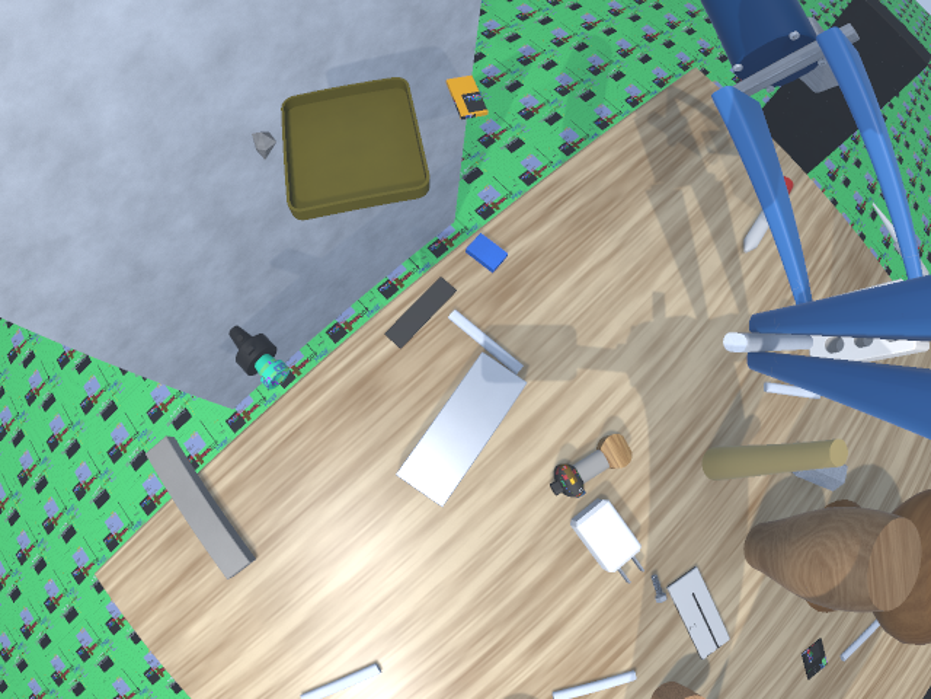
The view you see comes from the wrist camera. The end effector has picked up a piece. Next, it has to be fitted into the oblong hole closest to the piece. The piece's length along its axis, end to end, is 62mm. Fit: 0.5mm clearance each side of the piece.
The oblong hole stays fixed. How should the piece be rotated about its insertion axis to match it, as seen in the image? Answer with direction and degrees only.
counterclockwise 16 degrees

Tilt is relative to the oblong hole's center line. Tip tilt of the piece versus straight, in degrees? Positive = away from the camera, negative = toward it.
+2°

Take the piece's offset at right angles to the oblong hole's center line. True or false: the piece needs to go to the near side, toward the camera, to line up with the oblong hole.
True

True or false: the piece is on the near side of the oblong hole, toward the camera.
False

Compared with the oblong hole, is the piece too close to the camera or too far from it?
Too far
